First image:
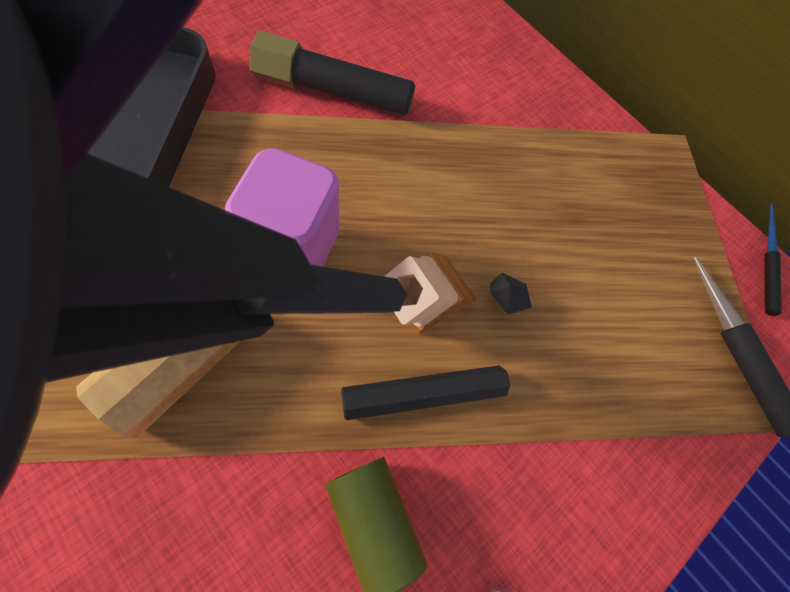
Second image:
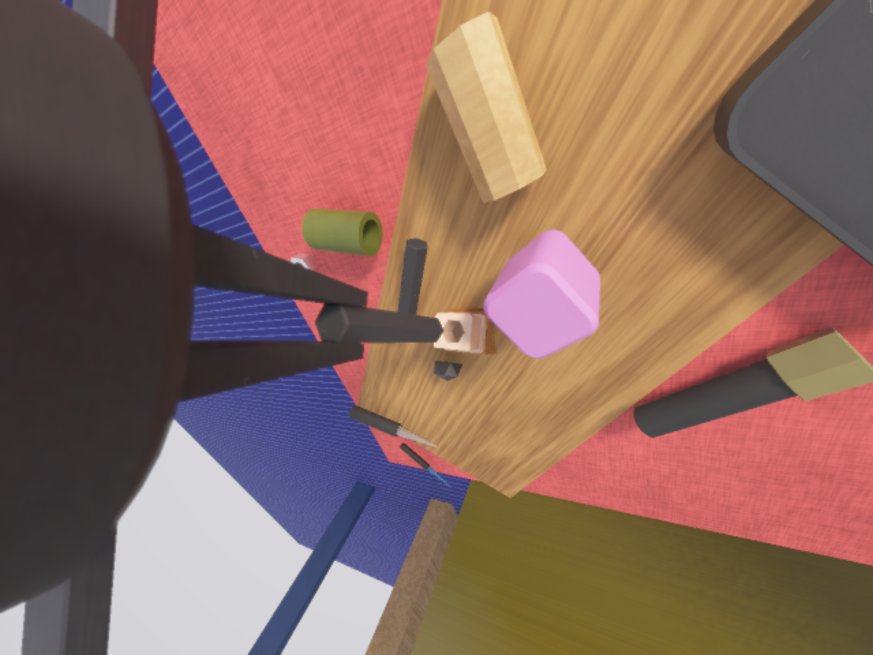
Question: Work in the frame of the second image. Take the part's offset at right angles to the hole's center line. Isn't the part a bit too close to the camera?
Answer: No

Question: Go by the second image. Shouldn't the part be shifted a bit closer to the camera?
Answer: Yes

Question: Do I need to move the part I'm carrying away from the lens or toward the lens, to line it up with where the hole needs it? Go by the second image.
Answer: I need to move it toward the lens.
